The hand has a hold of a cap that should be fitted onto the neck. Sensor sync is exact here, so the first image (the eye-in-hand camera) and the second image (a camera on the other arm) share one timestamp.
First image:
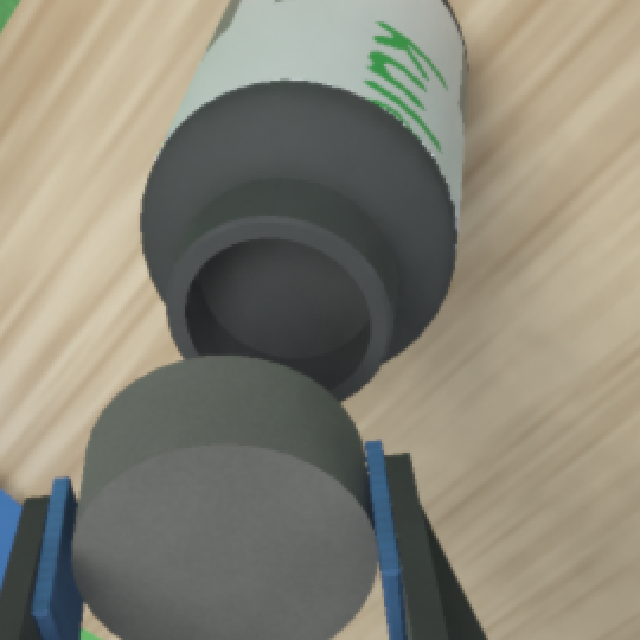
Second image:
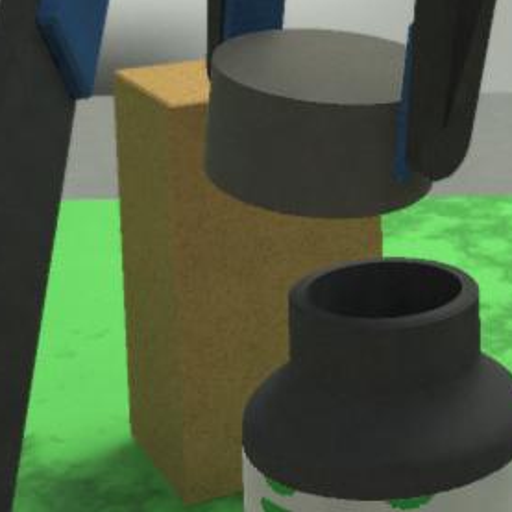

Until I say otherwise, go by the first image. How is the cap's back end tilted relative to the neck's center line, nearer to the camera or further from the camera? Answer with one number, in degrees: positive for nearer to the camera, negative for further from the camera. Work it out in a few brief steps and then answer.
If it were straight, the cap would be seen about 41° from end-on
It's seen about 38° from end-on
Its back end leans 41 - 38 = 3° nearer to the camera, so its leading end points further from the camera
=> 3
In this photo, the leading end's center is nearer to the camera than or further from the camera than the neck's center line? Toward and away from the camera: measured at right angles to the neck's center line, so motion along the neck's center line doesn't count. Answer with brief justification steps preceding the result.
The first image: leading end at [227, 472], neck at [277, 323]
The second image: leading end at [319, 171], neck at [384, 288]
Let g be the gap along the axis, d the offset away from the first image's camera, and s the offset to the right in the first image
s ≈ -1.5 mm
In the first image it looks 19.0 mm out along the axis: 0.55 g + 0.83 d + 0.01 s = 19.0
In the second image it looks 17.5 mm out along the axis: 0.94 g - 0.16 d - 0.31 s = 17.5
Solving: g = 19.8 mm, d = 9.8 mm
=> Further
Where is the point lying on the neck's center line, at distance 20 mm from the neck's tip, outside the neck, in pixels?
[254, 416]
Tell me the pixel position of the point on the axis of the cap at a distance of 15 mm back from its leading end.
[226, 554]
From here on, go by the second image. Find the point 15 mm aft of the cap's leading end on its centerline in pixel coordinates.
[329, 76]
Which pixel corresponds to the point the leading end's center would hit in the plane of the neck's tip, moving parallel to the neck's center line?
[323, 298]
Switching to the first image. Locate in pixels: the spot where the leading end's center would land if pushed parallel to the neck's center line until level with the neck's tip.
[251, 379]
